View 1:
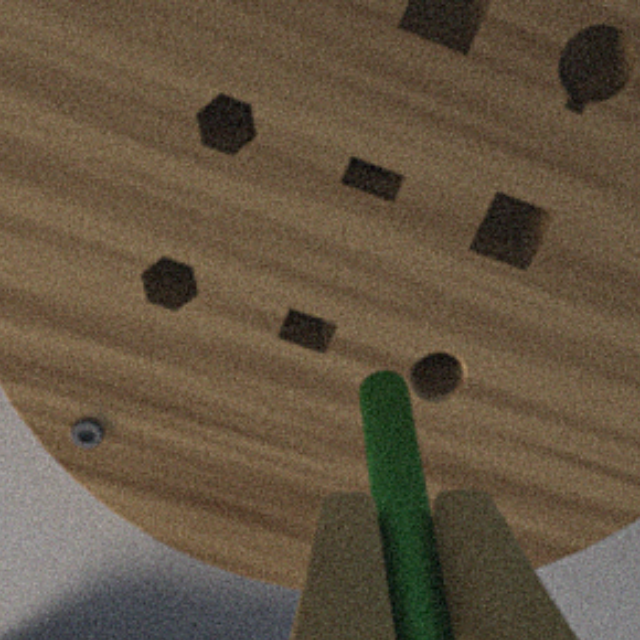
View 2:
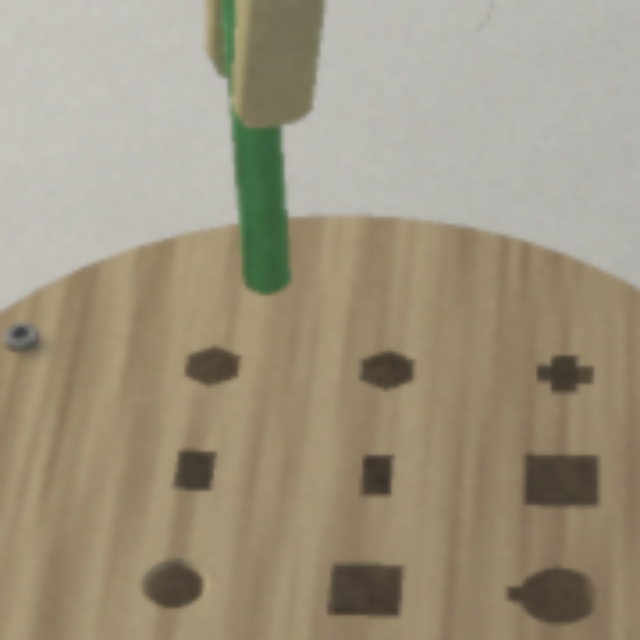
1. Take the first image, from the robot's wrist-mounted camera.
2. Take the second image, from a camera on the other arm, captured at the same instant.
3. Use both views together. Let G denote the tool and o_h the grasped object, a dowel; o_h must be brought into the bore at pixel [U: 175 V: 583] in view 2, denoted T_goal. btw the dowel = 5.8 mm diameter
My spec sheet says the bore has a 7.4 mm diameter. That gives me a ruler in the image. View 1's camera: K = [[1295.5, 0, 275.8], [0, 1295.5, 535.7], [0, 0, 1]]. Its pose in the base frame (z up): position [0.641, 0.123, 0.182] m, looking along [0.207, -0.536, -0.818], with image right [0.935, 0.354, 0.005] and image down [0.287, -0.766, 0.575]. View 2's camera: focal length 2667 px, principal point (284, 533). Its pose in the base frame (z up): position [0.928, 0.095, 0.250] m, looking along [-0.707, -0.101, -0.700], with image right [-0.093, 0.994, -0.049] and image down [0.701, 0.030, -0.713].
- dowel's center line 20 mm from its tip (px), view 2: (257, 146)
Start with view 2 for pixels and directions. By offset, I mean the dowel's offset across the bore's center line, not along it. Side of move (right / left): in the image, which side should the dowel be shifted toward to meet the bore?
Left
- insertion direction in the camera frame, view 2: [0.05, 0.71, 0.70]
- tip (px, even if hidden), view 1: (383, 390)
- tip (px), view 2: (267, 281)
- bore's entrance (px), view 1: (438, 376)
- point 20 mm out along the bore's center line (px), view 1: (454, 447)
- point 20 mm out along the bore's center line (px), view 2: (162, 467)
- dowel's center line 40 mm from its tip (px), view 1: (415, 600)
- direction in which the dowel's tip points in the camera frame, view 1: [-0.01, -0.58, 0.82]
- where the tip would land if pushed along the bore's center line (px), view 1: (365, 268)
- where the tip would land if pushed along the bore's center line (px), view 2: (281, 493)
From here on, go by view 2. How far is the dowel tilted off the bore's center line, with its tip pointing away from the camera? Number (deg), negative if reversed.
0
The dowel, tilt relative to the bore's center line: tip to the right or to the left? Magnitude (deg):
0 degrees
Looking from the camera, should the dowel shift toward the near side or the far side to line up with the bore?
Near side
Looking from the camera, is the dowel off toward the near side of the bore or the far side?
Far side
